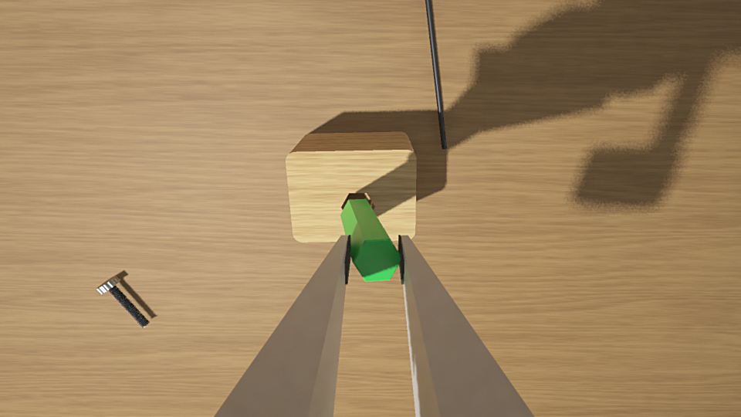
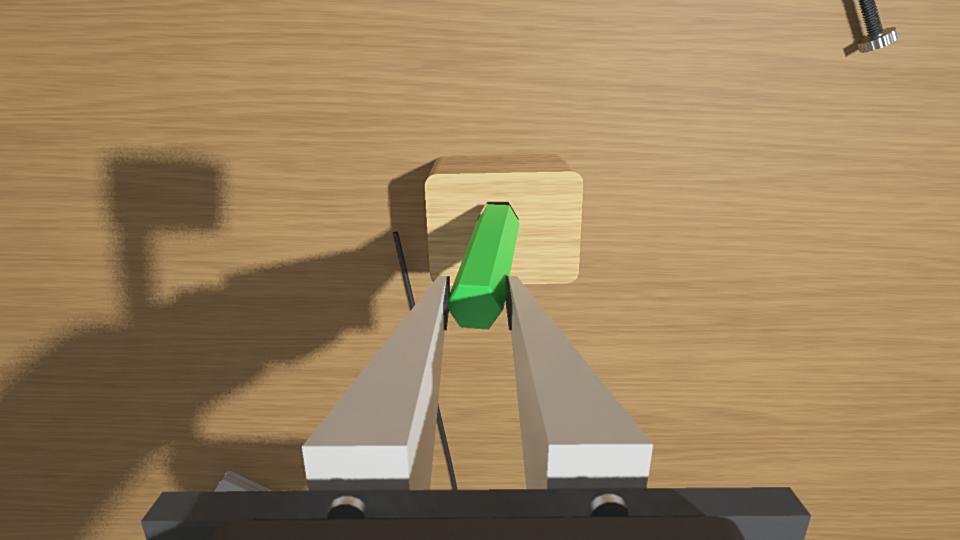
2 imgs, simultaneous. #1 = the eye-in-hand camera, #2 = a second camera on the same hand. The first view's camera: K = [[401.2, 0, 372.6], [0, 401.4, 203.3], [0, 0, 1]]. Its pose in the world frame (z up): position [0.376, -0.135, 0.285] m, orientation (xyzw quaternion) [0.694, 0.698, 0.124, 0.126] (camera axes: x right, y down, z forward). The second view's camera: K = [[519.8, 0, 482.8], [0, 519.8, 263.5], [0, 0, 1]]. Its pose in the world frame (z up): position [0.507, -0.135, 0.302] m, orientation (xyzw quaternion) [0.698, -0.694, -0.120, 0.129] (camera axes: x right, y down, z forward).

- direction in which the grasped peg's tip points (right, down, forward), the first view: [-0.14, -0.22, 0.96]
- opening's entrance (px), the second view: [497, 219]
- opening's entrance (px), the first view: [358, 207]
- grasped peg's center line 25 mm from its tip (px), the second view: [490, 249]
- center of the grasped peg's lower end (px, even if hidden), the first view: [357, 213]
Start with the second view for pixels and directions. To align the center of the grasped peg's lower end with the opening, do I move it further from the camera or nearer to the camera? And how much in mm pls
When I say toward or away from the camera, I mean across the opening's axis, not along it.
1 mm further
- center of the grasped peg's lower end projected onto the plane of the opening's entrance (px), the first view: [358, 208]
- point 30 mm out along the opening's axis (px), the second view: [500, 241]
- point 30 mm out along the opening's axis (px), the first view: [355, 231]
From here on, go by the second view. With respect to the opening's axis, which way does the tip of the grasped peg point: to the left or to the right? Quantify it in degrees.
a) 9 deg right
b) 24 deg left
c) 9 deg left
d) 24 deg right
a
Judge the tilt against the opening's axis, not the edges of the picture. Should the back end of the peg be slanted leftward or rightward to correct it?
It should be slanted rightward.
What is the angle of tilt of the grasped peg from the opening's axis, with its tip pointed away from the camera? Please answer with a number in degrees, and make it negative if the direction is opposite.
-6
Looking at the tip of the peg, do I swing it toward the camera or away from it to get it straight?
Away
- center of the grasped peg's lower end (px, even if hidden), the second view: [498, 221]
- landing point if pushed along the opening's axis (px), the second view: [497, 217]
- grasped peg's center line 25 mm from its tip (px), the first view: [363, 228]
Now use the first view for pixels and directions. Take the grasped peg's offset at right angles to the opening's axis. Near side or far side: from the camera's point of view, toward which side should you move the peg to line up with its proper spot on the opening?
Near side
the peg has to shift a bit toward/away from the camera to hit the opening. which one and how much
toward, 1 mm
